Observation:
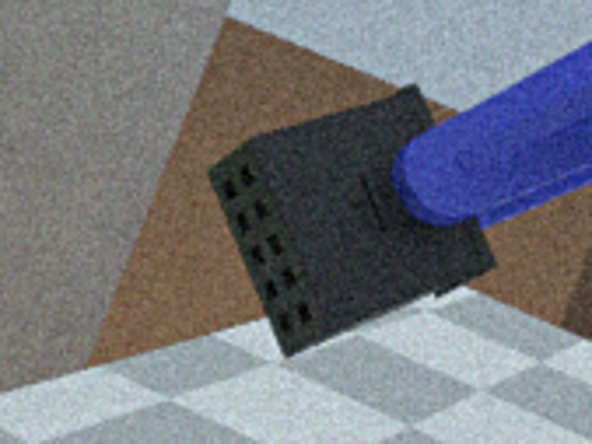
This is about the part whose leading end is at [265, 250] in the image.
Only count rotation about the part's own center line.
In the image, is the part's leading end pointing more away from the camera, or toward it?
toward
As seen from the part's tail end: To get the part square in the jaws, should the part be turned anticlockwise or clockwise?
clockwise
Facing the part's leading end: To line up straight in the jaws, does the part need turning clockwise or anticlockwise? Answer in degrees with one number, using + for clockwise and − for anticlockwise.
-4
